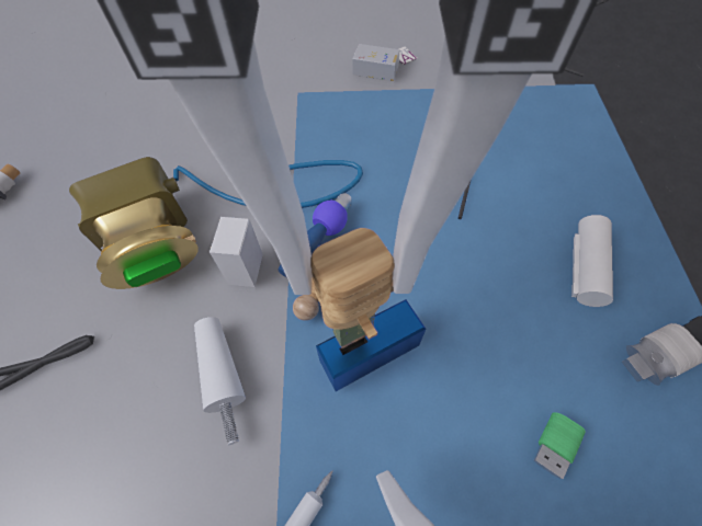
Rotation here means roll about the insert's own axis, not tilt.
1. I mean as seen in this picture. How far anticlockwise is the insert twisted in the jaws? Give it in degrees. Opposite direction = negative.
28

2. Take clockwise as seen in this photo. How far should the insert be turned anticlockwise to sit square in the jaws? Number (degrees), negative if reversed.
-28
